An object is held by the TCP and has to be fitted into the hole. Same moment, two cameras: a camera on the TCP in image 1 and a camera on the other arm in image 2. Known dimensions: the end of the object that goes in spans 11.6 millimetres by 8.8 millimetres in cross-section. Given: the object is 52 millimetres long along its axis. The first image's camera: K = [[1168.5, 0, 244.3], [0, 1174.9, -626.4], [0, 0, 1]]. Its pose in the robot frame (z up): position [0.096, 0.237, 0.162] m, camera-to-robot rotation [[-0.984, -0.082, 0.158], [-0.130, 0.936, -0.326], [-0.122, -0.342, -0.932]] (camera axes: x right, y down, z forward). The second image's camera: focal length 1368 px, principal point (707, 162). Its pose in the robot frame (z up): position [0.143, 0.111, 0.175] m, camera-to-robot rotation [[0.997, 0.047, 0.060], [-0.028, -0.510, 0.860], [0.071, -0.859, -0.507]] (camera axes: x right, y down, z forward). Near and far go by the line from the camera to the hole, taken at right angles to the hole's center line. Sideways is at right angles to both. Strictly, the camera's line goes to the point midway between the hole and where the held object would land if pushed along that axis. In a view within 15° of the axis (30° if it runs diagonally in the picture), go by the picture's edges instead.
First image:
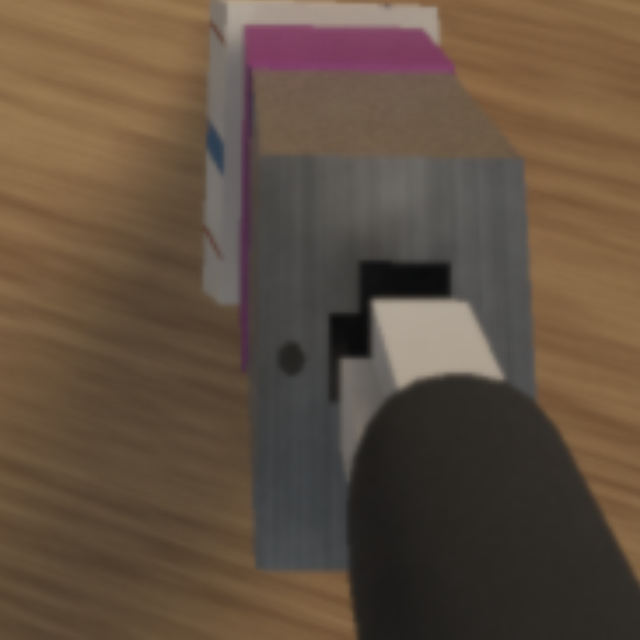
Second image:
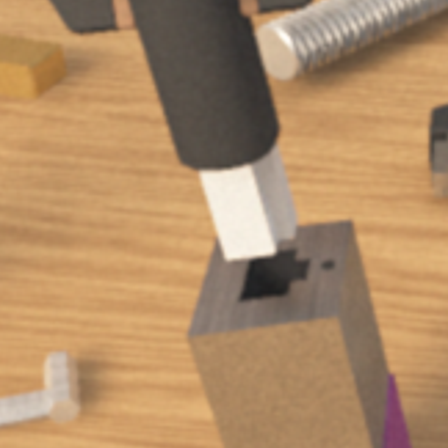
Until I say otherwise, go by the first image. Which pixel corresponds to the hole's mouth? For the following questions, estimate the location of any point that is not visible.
(406, 359)

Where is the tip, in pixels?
(421, 402)

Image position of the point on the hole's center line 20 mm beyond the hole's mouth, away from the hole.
(456, 514)

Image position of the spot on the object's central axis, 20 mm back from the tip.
(482, 589)

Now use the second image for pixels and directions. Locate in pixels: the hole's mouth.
(269, 274)

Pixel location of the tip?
(257, 234)

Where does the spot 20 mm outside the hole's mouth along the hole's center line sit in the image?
(235, 157)

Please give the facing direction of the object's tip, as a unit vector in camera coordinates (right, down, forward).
[0.07, 0.85, 0.52]

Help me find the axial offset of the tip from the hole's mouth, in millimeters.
7.2 mm

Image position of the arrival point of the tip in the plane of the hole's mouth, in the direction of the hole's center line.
(268, 275)

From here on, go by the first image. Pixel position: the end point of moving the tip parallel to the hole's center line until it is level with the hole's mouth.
(406, 355)

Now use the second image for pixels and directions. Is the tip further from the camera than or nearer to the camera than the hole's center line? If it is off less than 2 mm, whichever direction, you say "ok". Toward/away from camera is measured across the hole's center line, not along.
ok

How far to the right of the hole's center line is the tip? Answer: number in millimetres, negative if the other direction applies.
0.0
